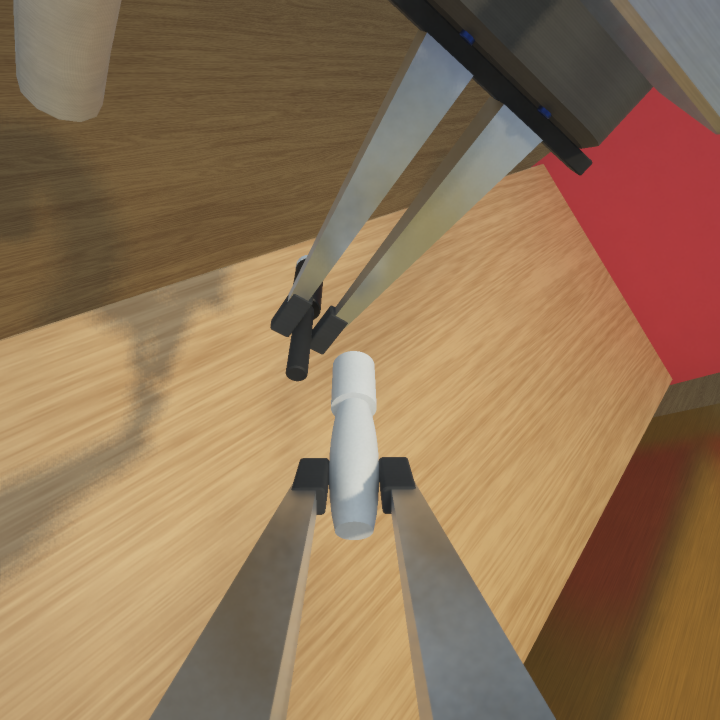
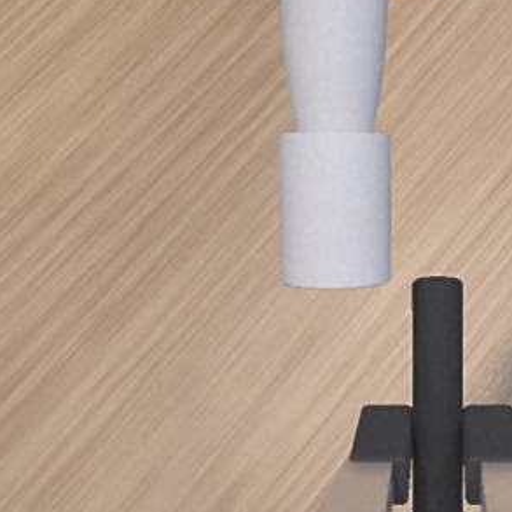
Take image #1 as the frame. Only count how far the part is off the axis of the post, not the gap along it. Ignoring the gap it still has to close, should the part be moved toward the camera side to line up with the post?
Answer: No
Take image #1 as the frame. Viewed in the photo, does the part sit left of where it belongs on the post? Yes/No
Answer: No
